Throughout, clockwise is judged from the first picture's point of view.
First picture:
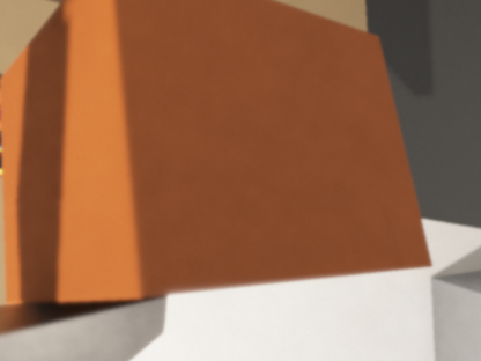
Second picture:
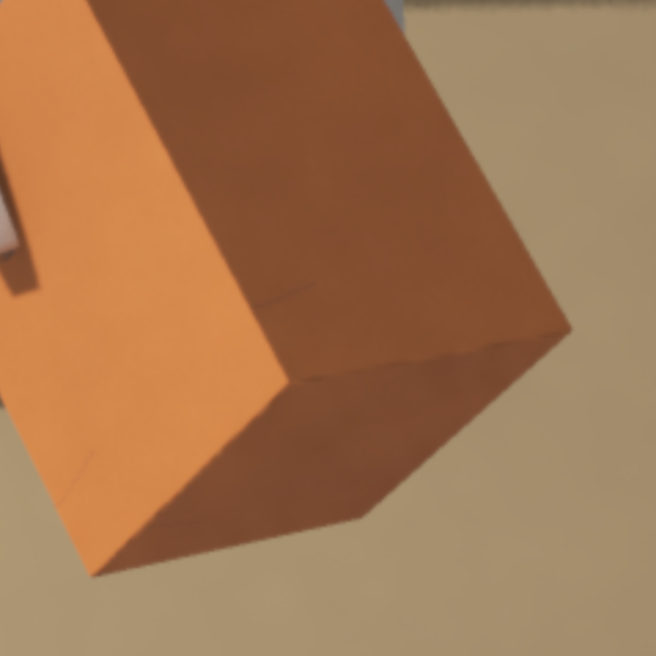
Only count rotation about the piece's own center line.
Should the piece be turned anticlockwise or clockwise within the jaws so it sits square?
clockwise
